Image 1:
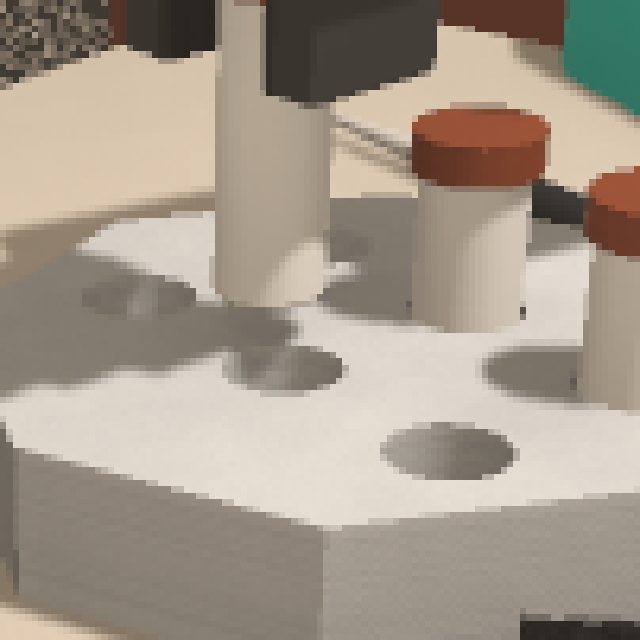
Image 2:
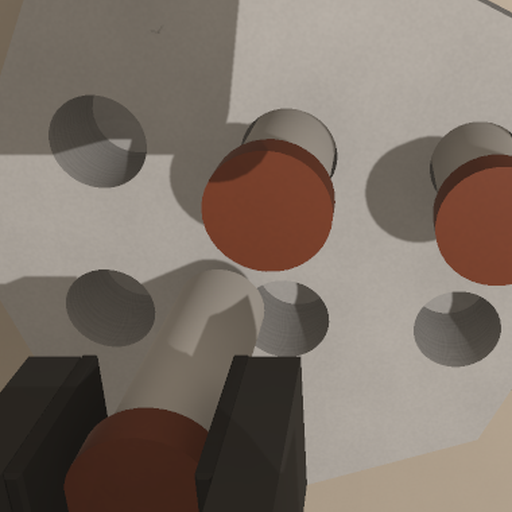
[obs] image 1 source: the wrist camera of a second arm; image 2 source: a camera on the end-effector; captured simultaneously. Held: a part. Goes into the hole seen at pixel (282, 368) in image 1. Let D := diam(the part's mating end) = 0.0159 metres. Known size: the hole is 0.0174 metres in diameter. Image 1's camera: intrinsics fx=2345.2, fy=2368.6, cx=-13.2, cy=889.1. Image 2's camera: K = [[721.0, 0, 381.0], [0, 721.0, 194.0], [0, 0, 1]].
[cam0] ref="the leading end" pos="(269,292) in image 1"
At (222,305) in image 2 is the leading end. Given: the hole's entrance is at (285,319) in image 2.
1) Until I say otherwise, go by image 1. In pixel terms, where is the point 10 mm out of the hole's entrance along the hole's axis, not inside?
(285,299)
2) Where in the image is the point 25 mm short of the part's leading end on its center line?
(274,115)
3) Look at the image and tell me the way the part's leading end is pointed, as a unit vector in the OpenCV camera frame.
[0.04, 0.82, 0.57]
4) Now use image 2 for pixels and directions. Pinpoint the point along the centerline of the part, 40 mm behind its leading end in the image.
(159,456)
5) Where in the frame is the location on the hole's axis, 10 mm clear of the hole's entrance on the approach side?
(278,348)
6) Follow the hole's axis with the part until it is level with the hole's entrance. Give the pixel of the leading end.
(228,289)
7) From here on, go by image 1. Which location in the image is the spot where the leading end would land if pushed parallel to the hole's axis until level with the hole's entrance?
(267,333)
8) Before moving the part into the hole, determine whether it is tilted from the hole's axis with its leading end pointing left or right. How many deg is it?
0 deg
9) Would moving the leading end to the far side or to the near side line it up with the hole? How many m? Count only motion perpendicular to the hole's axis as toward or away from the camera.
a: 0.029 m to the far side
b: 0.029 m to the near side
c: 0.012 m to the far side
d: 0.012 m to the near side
d
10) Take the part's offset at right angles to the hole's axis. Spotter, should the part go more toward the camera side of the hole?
Yes
